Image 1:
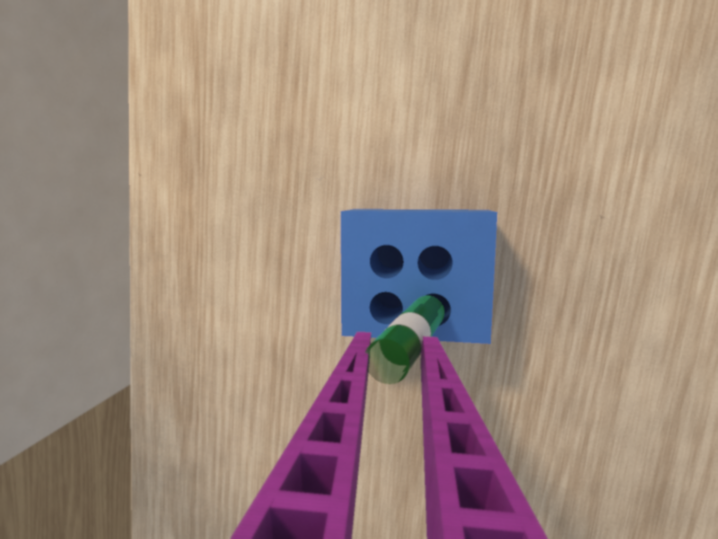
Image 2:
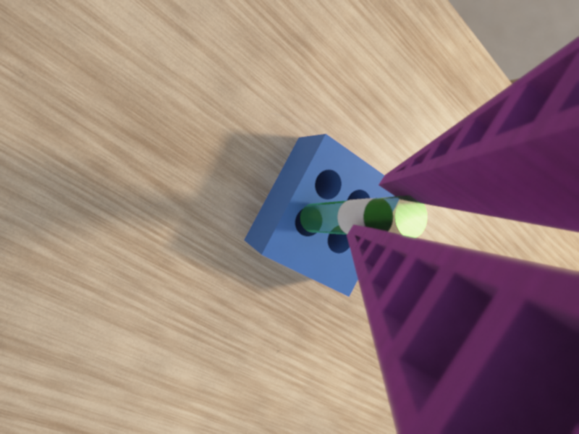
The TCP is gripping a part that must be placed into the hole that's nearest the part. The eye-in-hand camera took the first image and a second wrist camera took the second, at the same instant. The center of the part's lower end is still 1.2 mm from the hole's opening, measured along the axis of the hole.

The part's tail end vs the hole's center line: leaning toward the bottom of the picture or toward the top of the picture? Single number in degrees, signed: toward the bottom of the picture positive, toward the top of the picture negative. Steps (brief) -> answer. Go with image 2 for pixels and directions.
Tip at [311, 217]
50 mm back along its center line: [393, 216]
If it were straight, that would be at [381, 242]
The difference has a component of 28.9 px toward the top of the picture
At about 3.21 px/mm, that's 28.9 / 3.21 = 9.0 mm
Its tail end leans asin(9.0 / 50) = 10° that way, so its tip points toward the bottom of the picture
=> -10

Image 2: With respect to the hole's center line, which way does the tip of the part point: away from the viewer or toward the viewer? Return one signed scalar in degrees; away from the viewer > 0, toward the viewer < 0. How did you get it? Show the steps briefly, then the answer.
Tip at [311, 217]
50 mm back along its center line: [393, 216]
If it were straight, that would be at [381, 242]
The difference has a component of 4.0 px away from the viewer
At about 2.59 px/mm, that's 4.0 / 2.59 = 1.5 mm
Its tail end leans asin(1.5 / 50) = 2° that way, so its tip points toward the viewer
=> -2
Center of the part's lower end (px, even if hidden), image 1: [428, 311]
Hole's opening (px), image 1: [433, 310]
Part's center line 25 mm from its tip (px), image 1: [413, 328]
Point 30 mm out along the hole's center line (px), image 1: [433, 333]
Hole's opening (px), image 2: [308, 221]
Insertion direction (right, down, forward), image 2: [-0.37, -0.15, 0.92]
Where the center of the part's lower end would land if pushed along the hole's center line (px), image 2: [310, 217]
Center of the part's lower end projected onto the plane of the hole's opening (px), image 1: [428, 310]

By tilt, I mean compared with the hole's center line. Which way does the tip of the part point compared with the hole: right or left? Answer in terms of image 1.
Right

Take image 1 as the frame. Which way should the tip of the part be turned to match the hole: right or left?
Left
